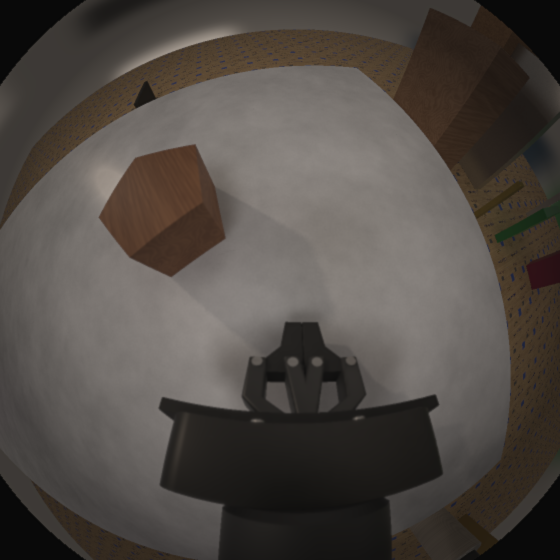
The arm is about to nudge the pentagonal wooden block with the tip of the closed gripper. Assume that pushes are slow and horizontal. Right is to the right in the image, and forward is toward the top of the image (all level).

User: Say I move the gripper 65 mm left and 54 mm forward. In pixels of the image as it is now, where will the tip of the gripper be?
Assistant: (193, 236)

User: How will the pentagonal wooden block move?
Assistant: It slides along with almost no turn.

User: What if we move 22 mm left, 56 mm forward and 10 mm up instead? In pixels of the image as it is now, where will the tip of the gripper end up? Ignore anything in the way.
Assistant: (259, 221)

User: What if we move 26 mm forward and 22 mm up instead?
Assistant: (304, 271)

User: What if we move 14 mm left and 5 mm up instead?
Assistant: (273, 329)

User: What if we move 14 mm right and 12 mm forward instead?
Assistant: (326, 305)

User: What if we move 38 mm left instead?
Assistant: (230, 328)
